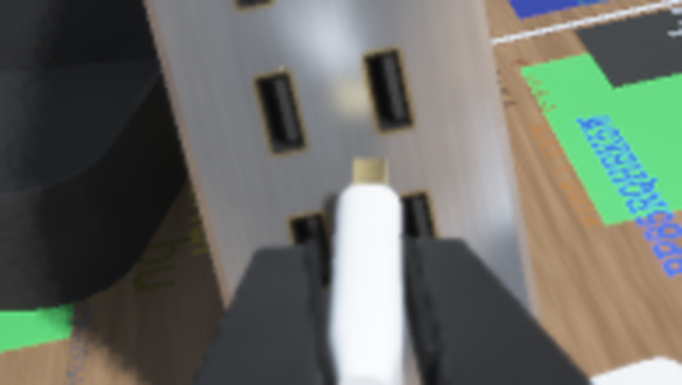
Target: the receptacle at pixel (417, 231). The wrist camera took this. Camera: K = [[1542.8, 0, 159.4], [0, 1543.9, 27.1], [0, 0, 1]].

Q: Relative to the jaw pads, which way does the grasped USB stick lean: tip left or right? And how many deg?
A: 6° right
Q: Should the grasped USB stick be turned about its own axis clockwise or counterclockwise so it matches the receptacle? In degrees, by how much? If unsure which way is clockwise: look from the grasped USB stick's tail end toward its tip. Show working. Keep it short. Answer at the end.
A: Across its tip, its midline runs from [354, 196] to [387, 195]
Matched to the receptacle, that would run from [355, 198] to [386, 193]
So it's rolled about 9° clockwise
Answer: 9° counterclockwise
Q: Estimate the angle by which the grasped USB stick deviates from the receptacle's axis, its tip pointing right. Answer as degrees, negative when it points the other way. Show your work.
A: Tip at [370, 196]
30 mm back along its center line: [367, 313]
If it were straight, that would be at [394, 310]
The difference has a component of 26.8 px left
At about 8.17 px/mm, that's 26.8 / 8.17 = 3.3 mm
Its tail end leans asin(3.3 / 30) = 6° that way, so its tip points right
Answer: 6
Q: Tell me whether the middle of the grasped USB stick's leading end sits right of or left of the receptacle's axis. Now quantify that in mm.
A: 5.4 mm left
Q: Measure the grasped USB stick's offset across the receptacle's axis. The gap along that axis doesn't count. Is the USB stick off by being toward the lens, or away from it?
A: Toward the lens, 11.6 mm.
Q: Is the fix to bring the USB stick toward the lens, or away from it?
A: Away from the lens, 11.6 mm.
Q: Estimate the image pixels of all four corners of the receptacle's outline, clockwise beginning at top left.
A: [393, 198], [426, 191], [441, 263], [408, 270]
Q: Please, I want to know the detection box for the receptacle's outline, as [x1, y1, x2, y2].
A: [393, 191, 441, 270]
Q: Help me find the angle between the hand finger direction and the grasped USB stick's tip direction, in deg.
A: 6
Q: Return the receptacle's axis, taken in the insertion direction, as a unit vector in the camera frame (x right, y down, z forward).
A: [0.03, -0.37, 0.93]
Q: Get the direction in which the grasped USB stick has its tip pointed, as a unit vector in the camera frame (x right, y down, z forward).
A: [0.14, -0.38, 0.91]
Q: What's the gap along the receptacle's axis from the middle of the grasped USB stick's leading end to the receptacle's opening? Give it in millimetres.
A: 8.0 mm
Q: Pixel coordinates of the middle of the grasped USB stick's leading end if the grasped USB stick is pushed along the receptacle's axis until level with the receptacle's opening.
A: [365, 170]
